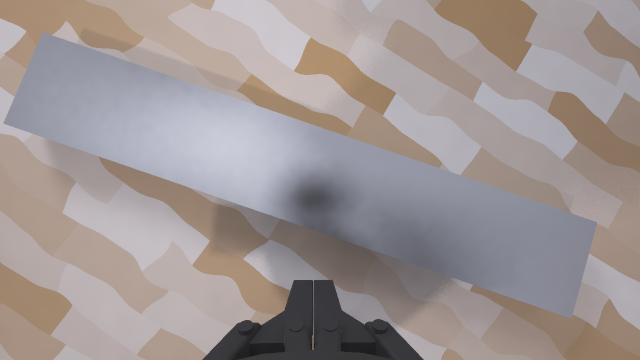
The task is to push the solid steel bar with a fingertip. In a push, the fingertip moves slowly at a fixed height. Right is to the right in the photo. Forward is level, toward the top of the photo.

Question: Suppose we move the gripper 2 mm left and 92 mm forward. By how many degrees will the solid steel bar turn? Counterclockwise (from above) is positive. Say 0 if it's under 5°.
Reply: 24
